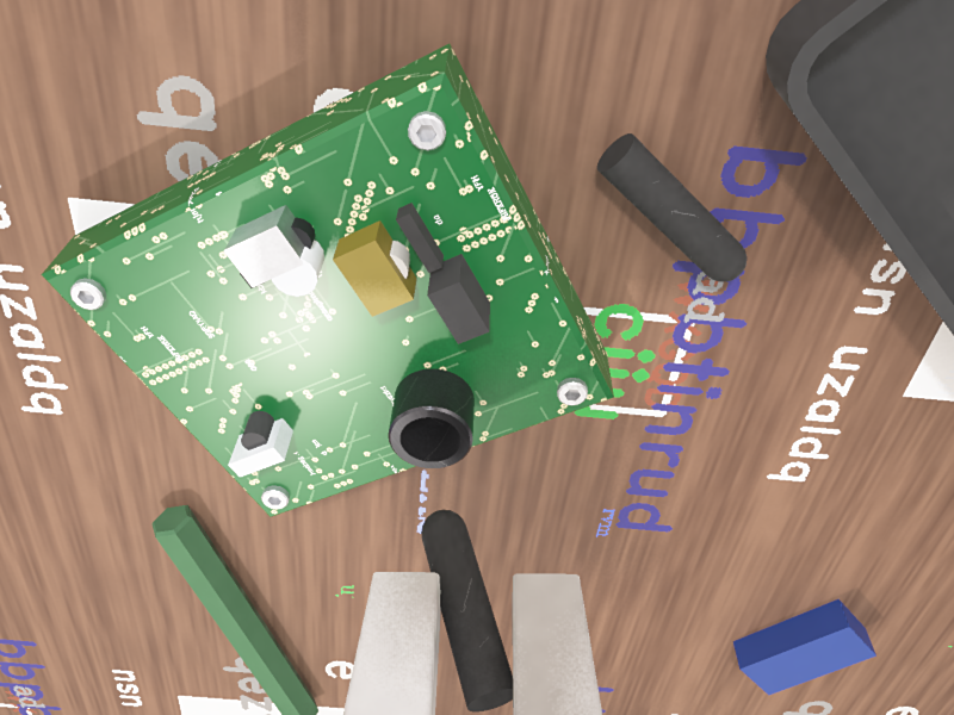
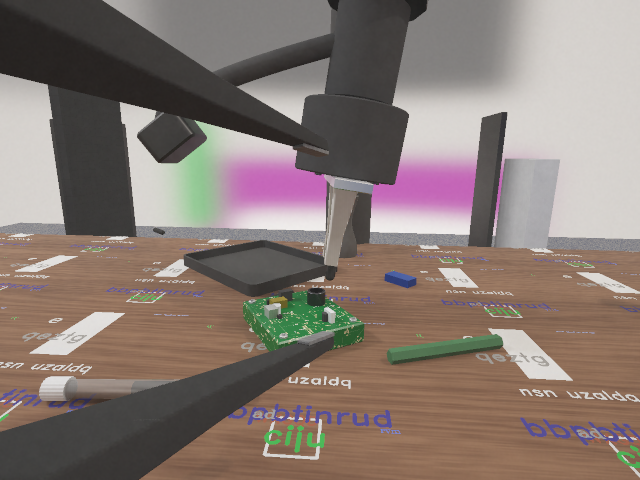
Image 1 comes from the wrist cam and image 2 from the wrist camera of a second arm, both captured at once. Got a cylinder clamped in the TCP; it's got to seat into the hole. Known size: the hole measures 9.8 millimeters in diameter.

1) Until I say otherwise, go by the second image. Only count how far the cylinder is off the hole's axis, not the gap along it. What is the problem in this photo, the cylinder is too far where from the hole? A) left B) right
B

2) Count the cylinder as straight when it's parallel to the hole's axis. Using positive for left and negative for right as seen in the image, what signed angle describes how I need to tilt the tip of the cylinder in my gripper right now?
-11.1°

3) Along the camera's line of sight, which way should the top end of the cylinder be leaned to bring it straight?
Toward the camera

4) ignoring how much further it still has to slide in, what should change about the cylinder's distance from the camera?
make it closer

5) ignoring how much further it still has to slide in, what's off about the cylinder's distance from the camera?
it's too far

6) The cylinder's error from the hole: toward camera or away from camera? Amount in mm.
Away from camera, 2.0 mm.
